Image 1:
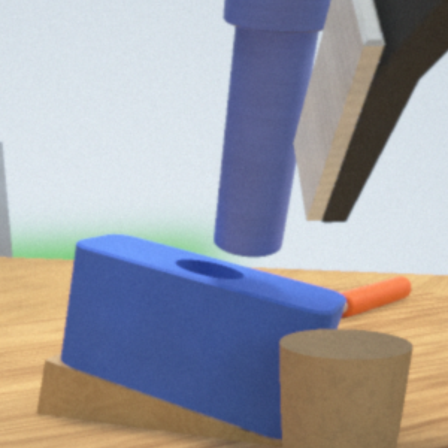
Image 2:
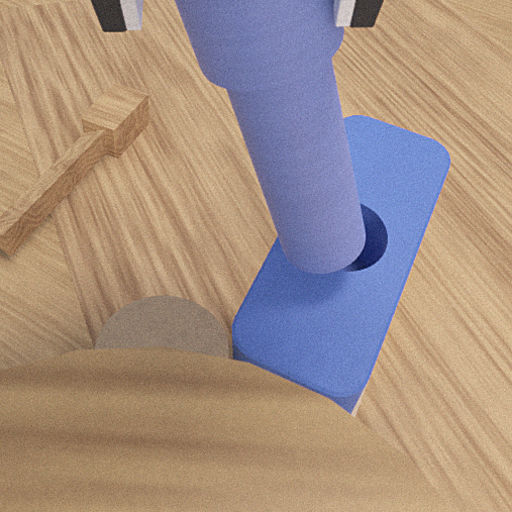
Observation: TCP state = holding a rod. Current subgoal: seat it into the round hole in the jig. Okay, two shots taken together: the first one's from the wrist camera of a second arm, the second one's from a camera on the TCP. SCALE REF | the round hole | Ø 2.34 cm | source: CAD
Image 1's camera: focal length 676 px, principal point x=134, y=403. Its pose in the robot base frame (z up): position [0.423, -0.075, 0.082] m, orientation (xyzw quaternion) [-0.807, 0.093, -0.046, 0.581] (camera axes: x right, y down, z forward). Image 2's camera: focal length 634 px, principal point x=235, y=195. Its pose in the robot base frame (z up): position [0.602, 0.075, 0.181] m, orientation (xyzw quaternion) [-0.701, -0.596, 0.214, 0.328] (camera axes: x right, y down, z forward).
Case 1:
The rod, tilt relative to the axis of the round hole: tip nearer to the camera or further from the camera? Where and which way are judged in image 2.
nearer
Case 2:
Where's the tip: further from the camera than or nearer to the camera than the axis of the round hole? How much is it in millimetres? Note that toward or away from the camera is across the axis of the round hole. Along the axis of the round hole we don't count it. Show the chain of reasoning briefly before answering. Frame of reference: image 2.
Image 2: tip at x=323, y=239, round hole at x=346, y=234
Image 1: tip at x=247, y=241, round hole at x=209, y=268
Let g be the gap along the axis, d the offset away from image 2's camera, and s the offset to the right in image 2
s ≈ -5.6 mm
In image 2 it looks -2.7 mm out along the axis: 0.53 g + 0.85 d + 0.02 s = -2.7
In image 1 it looks 10.5 mm out along the axis: 0.98 g + 0.03 d + 0.2 s = 10.5
Solving: g = 12.2 mm, d = -10.6 mm
Final answer: nearer, 10.6 mm
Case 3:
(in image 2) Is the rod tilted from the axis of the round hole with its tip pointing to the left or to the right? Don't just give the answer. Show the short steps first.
Tip at x=323, y=239
50 mm back along its center line: x=282, y=89
If it were straight, that would be at x=350, y=108
The difference has a component of 72.2 px to the left
At about 5.06 px/mm, that's 72.2 / 5.06 = 14.3 mm
Its rear end leans asin(14.3 / 50) = 17° that way, so its tip points to the right
Final answer: right
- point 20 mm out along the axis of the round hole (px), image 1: x=223, y=207
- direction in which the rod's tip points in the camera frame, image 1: [-0.02, 0.78, 0.63]
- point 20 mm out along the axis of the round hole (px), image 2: x=356, y=194
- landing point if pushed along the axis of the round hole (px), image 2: x=318, y=261
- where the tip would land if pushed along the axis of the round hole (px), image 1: x=238, y=279
